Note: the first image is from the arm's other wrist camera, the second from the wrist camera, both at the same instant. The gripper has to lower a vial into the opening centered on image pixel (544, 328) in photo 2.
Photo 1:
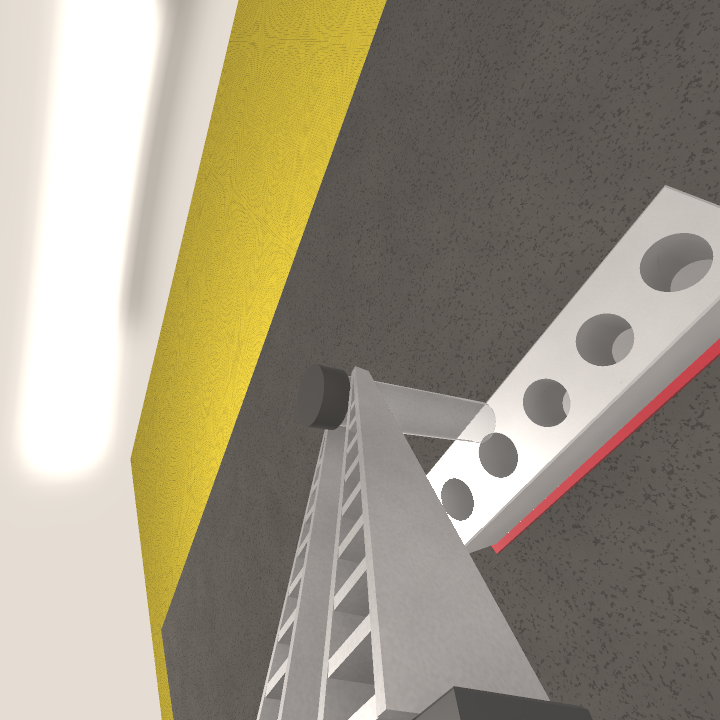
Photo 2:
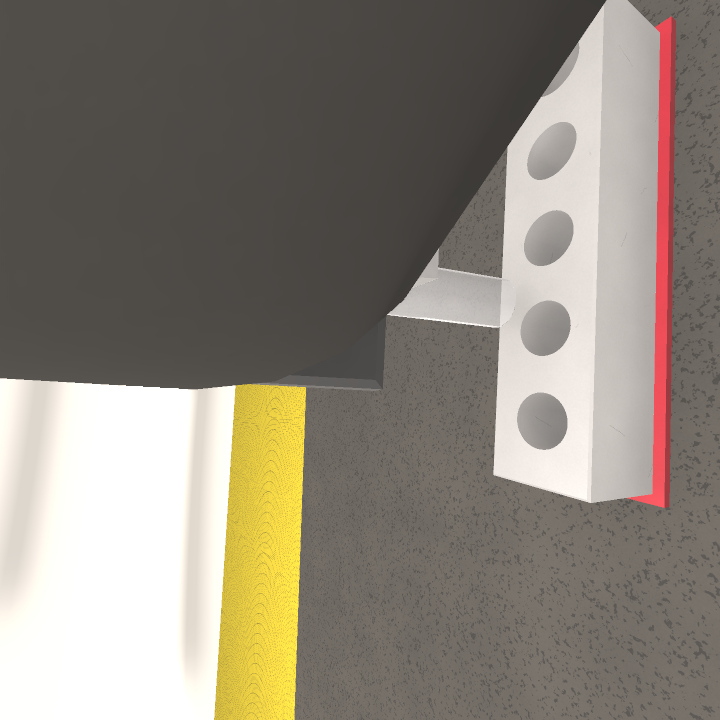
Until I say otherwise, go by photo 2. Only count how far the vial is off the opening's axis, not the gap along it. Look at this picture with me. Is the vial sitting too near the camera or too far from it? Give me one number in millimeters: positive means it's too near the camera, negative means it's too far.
-15.9 mm
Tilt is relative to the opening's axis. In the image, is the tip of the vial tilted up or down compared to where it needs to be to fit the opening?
up
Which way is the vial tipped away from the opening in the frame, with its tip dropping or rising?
rising
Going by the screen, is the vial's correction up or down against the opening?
The correction is down on the screen.
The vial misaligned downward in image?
No
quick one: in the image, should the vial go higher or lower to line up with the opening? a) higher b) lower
b
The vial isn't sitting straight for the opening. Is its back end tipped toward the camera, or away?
Away
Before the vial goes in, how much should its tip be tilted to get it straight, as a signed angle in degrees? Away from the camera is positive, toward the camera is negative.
+10°
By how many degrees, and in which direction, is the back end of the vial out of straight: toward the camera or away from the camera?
10°, away from the camera
